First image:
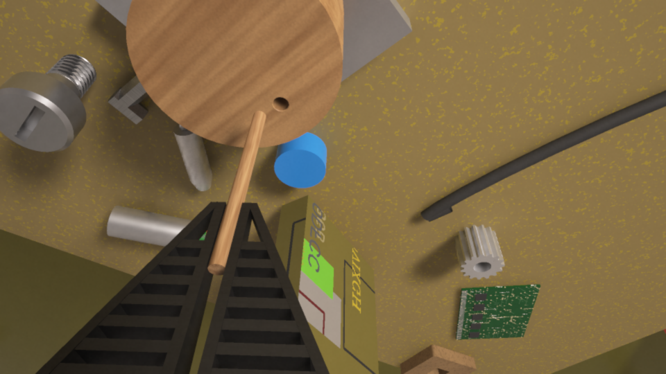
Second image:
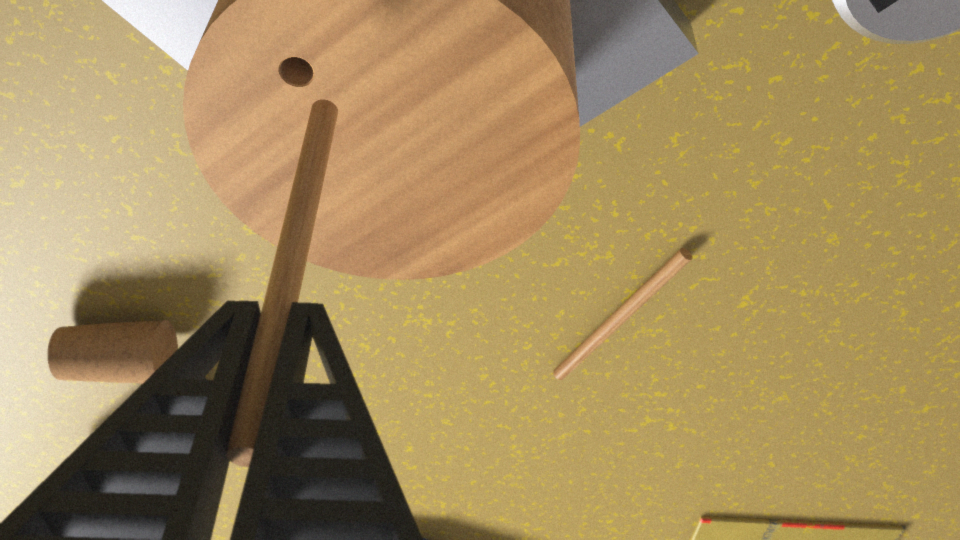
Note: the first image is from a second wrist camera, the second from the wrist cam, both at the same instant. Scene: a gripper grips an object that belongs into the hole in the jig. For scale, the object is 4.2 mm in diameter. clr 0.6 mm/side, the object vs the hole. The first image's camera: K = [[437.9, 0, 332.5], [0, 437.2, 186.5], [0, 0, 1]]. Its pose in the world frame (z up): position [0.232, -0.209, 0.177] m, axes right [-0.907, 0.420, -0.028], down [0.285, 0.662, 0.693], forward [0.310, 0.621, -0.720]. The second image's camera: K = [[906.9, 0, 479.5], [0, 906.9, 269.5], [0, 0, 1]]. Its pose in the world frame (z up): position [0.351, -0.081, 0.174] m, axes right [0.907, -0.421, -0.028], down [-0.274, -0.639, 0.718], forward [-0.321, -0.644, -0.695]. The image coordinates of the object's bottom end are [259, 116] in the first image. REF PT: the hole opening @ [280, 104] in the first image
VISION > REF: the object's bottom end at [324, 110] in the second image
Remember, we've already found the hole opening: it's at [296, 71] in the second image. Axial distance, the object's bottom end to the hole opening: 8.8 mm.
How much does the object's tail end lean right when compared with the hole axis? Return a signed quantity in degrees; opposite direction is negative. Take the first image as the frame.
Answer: -1
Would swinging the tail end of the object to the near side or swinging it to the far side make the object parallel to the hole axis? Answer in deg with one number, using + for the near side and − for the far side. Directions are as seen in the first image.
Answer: -1
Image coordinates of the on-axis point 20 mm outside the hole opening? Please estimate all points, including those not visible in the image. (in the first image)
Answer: [273, 140]
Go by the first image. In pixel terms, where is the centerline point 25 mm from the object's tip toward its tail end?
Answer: [246, 165]
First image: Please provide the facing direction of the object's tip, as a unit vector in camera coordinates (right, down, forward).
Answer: [0.03, -0.67, 0.74]
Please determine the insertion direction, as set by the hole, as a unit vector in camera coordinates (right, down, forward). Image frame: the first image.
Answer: [0.03, -0.69, 0.72]
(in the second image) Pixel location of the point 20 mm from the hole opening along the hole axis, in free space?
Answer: [273, 149]
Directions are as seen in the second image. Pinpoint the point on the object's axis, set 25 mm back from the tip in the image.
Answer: [298, 223]
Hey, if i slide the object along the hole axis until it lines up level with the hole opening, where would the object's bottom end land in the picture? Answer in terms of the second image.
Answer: [332, 78]
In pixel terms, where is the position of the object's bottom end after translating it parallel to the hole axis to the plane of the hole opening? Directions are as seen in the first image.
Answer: [263, 101]
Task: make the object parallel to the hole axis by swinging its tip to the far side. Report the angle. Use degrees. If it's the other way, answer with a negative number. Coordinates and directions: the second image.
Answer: 1
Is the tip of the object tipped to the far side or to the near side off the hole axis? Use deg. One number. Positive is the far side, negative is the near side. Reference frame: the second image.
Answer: -1
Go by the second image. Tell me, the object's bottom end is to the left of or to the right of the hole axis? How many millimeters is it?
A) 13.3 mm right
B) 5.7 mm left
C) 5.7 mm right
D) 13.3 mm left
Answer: C
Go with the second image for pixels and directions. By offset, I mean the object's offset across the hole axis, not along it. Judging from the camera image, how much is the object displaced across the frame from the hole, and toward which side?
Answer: 5.7 mm toward the right
